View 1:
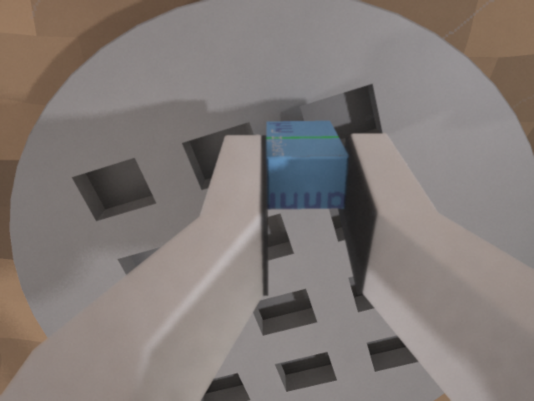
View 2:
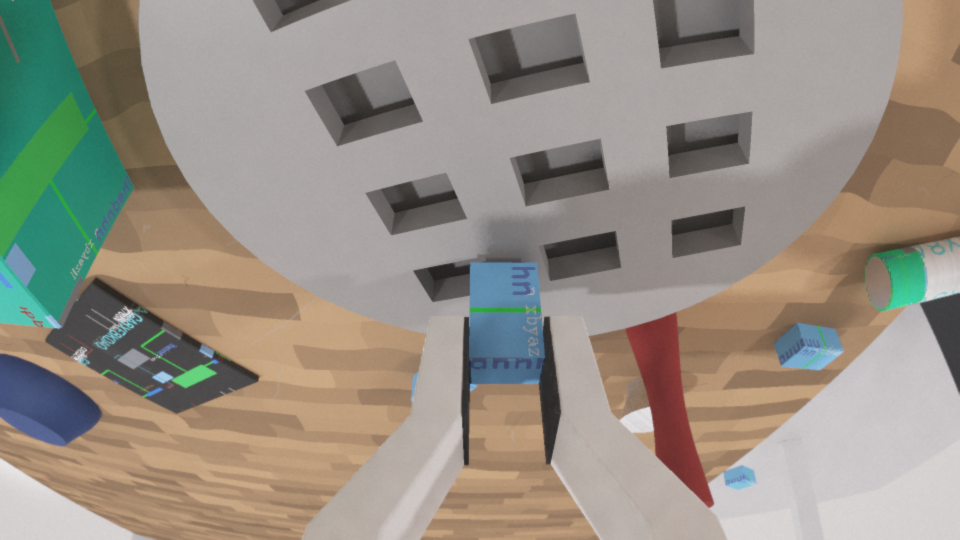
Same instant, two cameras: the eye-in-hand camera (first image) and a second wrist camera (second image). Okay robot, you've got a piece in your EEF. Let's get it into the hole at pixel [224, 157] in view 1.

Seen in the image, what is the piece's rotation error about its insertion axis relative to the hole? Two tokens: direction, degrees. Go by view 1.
clockwise 17
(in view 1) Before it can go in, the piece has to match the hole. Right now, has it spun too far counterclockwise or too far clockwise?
clockwise
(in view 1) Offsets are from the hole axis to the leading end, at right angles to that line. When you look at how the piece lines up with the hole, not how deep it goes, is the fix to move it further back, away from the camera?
Yes
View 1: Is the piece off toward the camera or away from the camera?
toward the camera
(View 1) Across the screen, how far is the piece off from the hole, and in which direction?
19.2 mm to the right
